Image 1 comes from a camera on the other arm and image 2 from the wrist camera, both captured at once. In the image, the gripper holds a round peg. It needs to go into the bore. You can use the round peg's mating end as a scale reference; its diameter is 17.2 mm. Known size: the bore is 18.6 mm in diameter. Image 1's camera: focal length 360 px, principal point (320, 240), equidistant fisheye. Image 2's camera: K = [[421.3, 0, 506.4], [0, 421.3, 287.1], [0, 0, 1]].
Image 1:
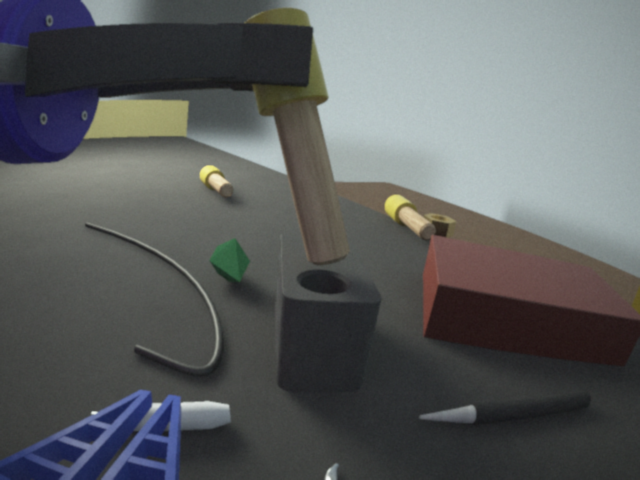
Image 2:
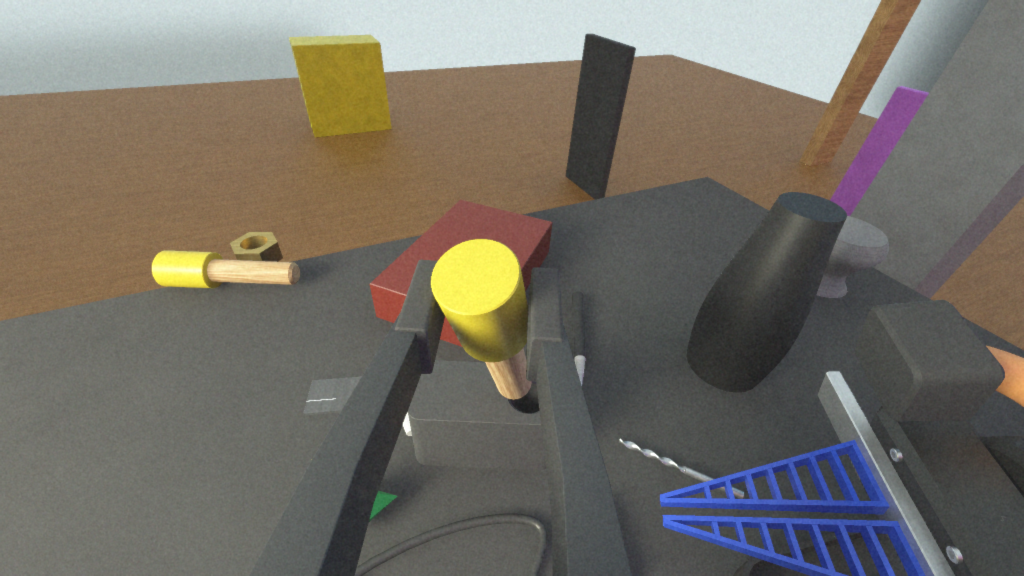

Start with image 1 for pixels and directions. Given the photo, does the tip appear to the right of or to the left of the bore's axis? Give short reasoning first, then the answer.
Tip at (329, 259), bore at (324, 281)
Gap along the axis ≈ 6.0 mm
Pushed straight in, it lands at (328, 273)
Its miss has a component of 2.9 px to the right
Scale that way ≈ 2.53 px/mm
Offset = 2.9 / 2.53 = 1.1 mm
Answer: Right

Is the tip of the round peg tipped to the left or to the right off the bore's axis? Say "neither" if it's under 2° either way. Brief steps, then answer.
Tip at (329, 259)
50 mm back along its center line: (301, 135)
If it were straight, that would be at (345, 132)
The difference has a component of 45.1 px to the left
At about 2.67 px/mm, that's 45.1 / 2.67 = 16.9 mm
Its upper end leans asin(16.9 / 50) = 20° that way, so its tip points to the right
Answer: Right

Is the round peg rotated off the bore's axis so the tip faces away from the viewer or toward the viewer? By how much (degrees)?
7° toward

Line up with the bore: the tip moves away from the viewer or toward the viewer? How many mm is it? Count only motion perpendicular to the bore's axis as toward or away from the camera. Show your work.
Image 1: tip at (329, 259), bore at (324, 281)
Image 2: tip at (514, 383), bore at (528, 395)
Let g be the gap along the axis, d the offset away from image 1's camera, and s the offset to the right in image 1
s ≈ 1.1 mm
In image 1 it looks 8.7 mm out along the axis: 0.9 g + 0.43 d = 8.7
In image 2 it looks -7.6 mm across the axis (right is positive): -1.0 d + 0.06 s = -7.6
Solving: g = 6.0 mm, d = 7.7 mm
Answer: 7.7 mm toward

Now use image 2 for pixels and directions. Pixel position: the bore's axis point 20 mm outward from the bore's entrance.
(531, 370)

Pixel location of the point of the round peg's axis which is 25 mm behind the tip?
(507, 364)

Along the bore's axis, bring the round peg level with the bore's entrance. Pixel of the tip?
(513, 390)

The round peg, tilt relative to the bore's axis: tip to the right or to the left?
Right

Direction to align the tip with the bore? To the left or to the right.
Right
